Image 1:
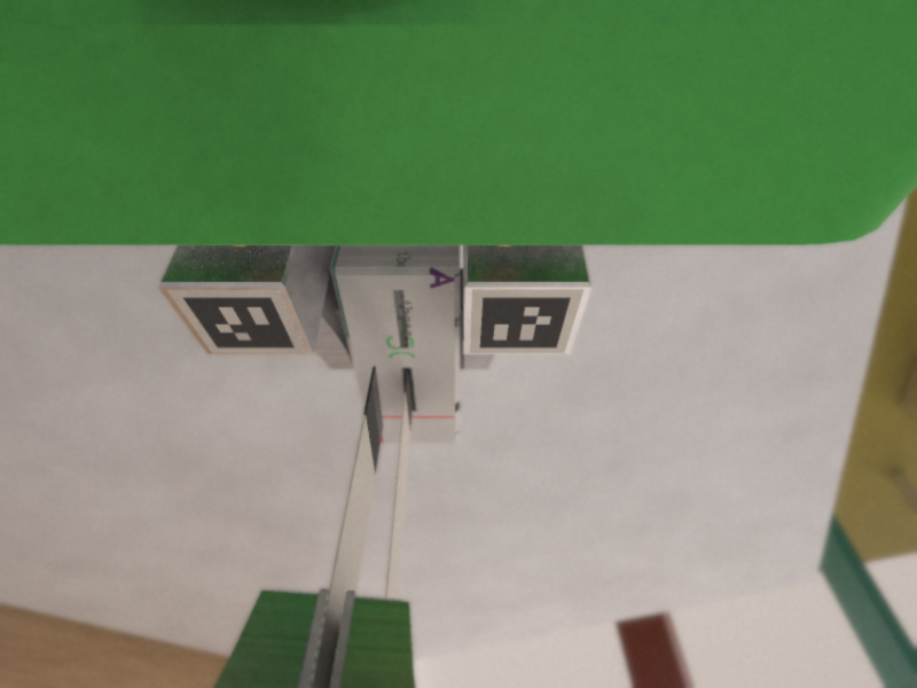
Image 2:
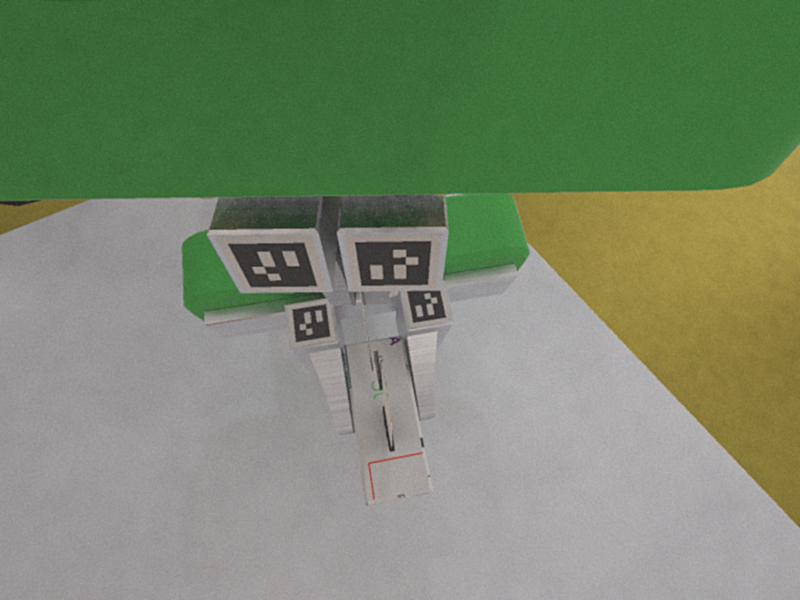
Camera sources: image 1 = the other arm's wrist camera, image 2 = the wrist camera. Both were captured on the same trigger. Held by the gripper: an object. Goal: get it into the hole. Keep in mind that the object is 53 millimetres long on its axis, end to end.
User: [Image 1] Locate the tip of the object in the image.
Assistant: [378, 397]

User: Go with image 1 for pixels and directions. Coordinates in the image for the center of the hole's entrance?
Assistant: [401, 321]

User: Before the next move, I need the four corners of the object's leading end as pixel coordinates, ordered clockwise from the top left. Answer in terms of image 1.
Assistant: [372, 366], [375, 367], [383, 425], [380, 425]

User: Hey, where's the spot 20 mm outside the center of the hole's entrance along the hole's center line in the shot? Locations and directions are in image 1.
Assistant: [391, 406]

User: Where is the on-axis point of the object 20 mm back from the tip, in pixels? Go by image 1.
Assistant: [359, 505]

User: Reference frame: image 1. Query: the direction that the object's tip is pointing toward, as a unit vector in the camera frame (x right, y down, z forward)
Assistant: [0.00, -0.64, 0.77]

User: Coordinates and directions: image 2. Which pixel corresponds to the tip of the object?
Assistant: [369, 351]

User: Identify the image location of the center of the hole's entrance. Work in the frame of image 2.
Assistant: [378, 369]

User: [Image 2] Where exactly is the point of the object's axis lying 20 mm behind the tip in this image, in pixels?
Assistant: [365, 321]

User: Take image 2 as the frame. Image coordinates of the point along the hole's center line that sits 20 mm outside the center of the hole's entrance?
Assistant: [376, 352]

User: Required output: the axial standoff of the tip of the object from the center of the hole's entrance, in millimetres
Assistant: 19.0 mm

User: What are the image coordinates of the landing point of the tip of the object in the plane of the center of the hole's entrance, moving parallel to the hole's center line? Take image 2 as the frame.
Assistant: [372, 368]

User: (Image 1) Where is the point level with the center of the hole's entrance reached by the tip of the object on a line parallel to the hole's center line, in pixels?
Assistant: [389, 318]

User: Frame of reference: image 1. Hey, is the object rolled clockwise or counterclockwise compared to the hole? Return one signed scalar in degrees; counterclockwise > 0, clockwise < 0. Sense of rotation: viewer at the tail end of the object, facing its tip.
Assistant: -0.6

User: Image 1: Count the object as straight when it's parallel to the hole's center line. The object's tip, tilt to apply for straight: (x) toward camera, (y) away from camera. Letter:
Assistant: x

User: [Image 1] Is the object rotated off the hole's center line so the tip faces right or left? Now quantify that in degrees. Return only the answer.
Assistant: right, 1.5°

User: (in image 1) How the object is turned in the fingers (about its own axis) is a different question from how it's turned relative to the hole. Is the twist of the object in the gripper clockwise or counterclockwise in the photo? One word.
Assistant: counterclockwise

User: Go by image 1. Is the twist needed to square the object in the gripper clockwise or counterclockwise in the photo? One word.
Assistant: clockwise
